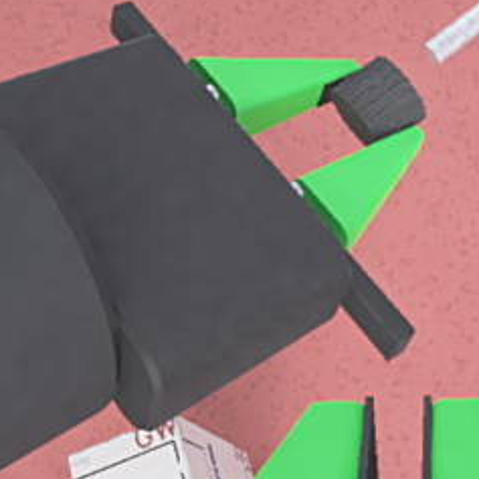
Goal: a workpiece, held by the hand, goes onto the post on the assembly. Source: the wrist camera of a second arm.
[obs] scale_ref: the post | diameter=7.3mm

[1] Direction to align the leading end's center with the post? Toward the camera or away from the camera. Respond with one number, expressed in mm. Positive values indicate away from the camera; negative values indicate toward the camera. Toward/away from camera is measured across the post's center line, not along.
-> 0.5
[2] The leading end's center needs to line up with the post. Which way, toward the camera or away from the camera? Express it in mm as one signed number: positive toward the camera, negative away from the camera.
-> -0.5
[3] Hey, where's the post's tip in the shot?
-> (431, 54)
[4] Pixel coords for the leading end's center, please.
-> (401, 87)
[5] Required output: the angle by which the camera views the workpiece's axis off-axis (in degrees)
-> 74.5
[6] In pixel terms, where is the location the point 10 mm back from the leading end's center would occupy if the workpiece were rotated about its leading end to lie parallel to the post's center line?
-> (373, 108)
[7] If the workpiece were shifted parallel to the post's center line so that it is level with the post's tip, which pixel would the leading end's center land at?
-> (436, 60)
